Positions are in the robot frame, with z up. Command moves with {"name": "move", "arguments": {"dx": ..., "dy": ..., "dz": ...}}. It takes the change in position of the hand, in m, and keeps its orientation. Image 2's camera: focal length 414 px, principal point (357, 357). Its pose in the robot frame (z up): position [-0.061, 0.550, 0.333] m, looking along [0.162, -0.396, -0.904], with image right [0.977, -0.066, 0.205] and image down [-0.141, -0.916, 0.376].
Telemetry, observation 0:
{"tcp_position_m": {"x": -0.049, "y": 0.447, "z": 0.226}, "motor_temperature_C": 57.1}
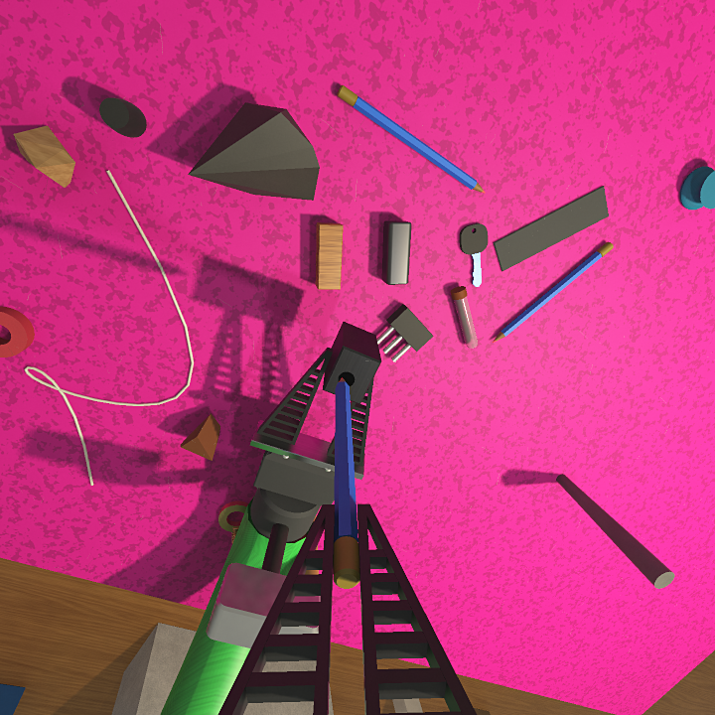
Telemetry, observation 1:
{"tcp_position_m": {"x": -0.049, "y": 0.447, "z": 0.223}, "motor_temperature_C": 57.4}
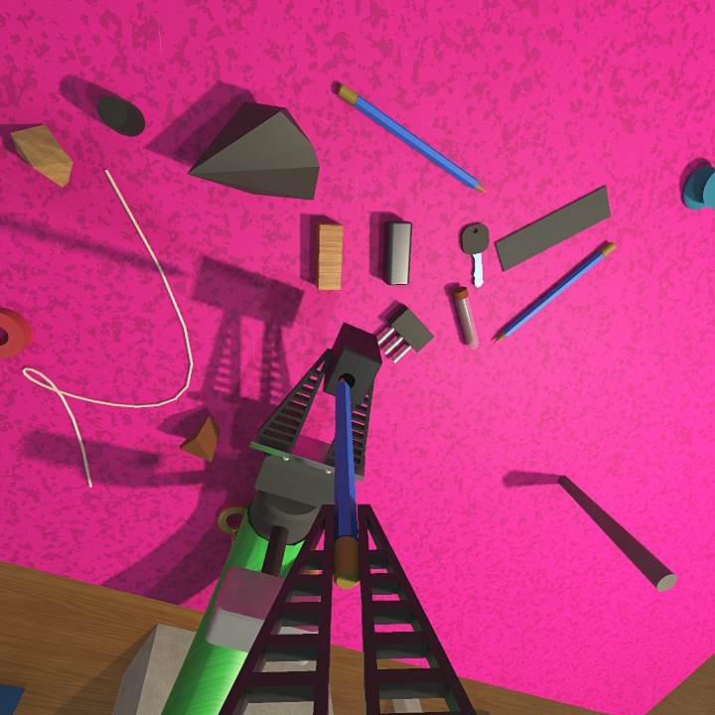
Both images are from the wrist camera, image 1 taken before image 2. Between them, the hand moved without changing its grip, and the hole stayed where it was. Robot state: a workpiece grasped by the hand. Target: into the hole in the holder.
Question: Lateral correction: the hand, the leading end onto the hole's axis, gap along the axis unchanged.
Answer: {"name": "move", "arguments": {"dx": 0.002, "dy": -0.005, "dz": 0.001}}
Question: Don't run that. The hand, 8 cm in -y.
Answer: {"name": "move", "arguments": {"dx": 0.000, "dy": -0.080, "dz": 0.000}}
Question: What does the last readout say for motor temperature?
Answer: 57.4 C
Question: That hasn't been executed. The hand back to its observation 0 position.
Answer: {"name": "move", "arguments": {"dx": 0.000, "dy": 0.000, "dz": 0.003}}
